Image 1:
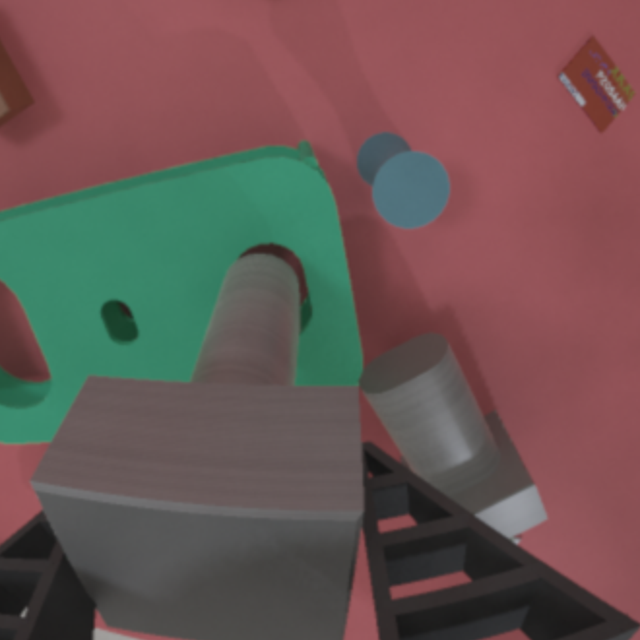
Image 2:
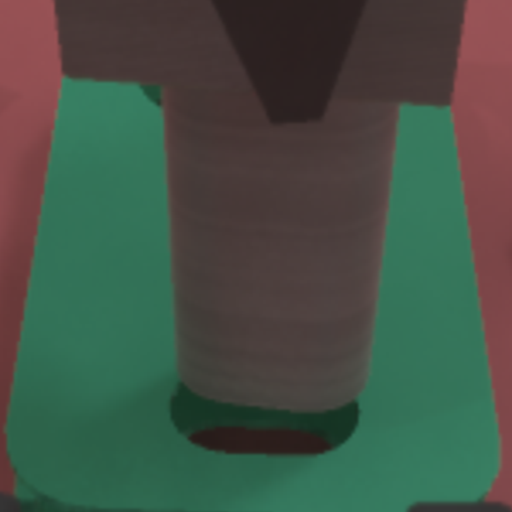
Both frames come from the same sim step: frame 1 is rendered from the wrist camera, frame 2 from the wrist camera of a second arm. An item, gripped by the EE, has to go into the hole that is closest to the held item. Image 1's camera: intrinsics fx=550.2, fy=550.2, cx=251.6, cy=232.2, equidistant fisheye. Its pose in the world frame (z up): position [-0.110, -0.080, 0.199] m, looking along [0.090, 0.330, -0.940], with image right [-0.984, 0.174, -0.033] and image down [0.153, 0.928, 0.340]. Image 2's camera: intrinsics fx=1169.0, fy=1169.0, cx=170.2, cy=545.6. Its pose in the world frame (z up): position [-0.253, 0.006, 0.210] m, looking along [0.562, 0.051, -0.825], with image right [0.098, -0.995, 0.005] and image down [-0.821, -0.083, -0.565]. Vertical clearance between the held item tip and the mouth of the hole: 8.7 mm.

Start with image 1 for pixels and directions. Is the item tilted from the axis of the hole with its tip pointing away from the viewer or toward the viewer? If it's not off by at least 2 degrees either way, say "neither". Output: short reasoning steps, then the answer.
If it were straight, the item would be seen about 28° from end-on
It's seen about 32° from end-on
Its tail end leans 32 - 28 = 4° away from the viewer, so its tip points toward the viewer
So: toward
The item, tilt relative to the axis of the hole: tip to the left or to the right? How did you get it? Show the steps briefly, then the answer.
Tip at (262, 306)
50 mm back along its center line: (241, 410)
If it were straight, that would be at (259, 400)
The difference has a component of 17.4 px to the left
At about 4.06 px/mm, that's 17.4 / 4.06 = 4.3 mm
Its tail end leans asin(4.3 / 50) = 5° that way, so its tip points to the right
So: right
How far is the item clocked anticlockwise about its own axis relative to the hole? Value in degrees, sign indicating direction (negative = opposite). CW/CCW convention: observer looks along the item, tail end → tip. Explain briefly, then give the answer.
Across its tip, its midline runs from (226, 305) to (299, 306)
Matched to the hole, that would run from (227, 311) to (298, 300)
So it's rolled about 10° clockwise
So: -10
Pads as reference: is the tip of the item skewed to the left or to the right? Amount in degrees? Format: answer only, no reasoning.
6 degrees right
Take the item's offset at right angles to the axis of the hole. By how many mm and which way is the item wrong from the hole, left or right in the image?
3.4 mm left
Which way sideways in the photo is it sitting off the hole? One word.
left
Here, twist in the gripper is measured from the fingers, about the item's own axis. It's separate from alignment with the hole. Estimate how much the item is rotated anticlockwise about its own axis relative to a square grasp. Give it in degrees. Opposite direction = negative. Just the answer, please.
-10
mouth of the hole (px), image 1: (273, 294)
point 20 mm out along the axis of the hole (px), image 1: (273, 323)
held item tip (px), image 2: (271, 365)
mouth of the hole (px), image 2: (264, 407)
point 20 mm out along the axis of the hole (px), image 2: (271, 336)
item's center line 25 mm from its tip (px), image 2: (275, 259)
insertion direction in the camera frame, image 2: [-0.01, 0.56, 0.83]
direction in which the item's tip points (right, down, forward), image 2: [0.04, 0.65, 0.76]
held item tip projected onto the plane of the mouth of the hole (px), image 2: (268, 395)
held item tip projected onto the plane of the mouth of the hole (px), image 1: (262, 294)
